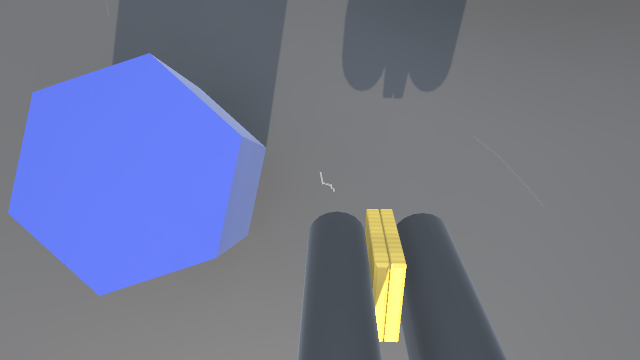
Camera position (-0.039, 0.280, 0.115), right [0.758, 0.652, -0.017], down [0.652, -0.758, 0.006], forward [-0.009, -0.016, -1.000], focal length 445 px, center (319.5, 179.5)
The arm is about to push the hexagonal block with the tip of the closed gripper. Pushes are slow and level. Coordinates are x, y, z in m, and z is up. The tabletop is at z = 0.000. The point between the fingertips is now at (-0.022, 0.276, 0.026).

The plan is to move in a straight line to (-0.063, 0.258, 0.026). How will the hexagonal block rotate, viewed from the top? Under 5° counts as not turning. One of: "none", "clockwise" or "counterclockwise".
none
